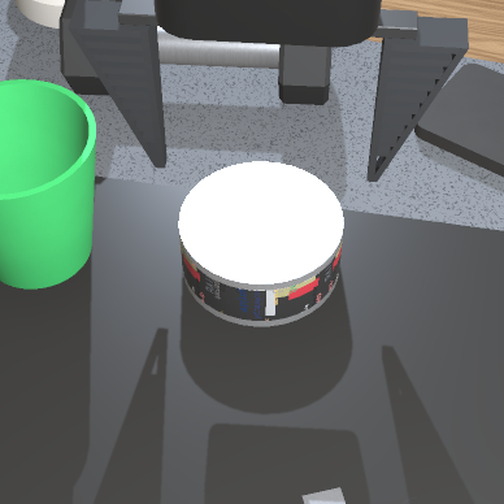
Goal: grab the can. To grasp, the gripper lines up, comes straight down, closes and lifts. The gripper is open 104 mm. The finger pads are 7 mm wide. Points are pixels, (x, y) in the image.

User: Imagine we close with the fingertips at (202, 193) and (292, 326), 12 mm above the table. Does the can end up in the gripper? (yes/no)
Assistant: yes
